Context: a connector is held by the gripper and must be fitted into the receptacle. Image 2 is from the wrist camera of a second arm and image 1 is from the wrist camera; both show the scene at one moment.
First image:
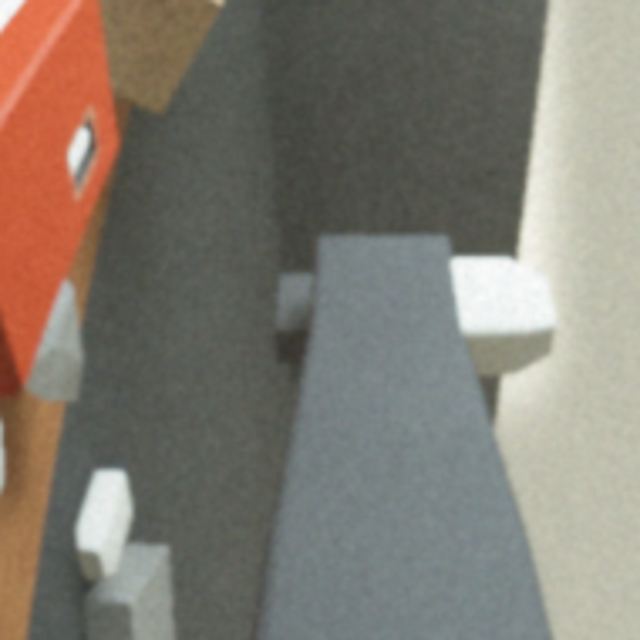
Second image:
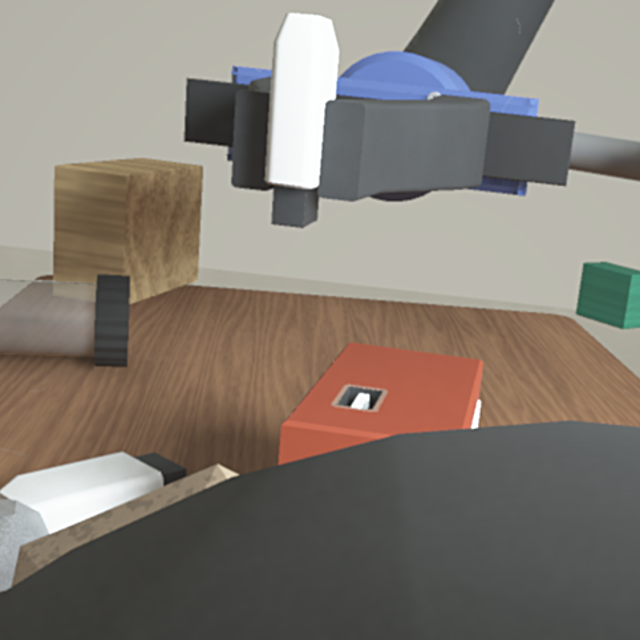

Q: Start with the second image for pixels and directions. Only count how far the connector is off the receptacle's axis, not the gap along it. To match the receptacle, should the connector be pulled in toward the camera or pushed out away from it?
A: Pulled in
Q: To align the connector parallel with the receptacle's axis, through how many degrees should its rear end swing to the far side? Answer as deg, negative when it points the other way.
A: 0
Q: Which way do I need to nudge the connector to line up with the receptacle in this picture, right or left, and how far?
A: Right, 17 mm
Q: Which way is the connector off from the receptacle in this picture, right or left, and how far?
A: Left, 17 mm
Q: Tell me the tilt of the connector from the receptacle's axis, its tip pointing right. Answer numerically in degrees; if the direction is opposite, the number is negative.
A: 0
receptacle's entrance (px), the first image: (83, 151)
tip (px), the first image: (277, 317)
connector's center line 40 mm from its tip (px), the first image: (527, 315)
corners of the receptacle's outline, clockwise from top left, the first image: (90, 111), (97, 149), (77, 195), (69, 154)
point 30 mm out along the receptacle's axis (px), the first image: (262, 150)
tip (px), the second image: (294, 222)
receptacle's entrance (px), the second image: (360, 397)
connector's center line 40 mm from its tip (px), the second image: (308, 32)
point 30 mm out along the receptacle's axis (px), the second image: (373, 257)
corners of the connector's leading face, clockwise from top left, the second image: (270, 224), (286, 217), (317, 220), (303, 228)
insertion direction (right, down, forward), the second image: [-0.10, 0.96, 0.26]
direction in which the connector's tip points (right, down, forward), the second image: [-0.10, 0.96, 0.27]
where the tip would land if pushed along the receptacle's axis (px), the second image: (284, 364)
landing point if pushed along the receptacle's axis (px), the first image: (81, 315)
